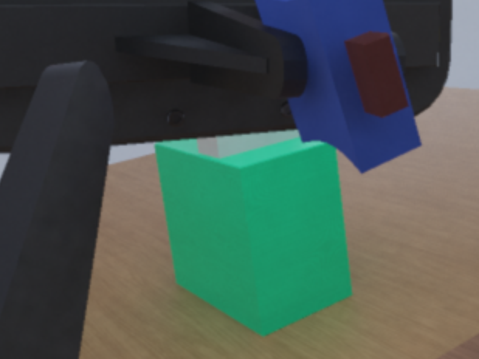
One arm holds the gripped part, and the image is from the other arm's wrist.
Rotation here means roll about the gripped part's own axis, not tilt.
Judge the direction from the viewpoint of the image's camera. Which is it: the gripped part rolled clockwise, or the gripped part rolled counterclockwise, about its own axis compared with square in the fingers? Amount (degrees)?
18° counterclockwise
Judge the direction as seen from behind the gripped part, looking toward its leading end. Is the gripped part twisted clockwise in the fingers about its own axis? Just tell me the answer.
yes
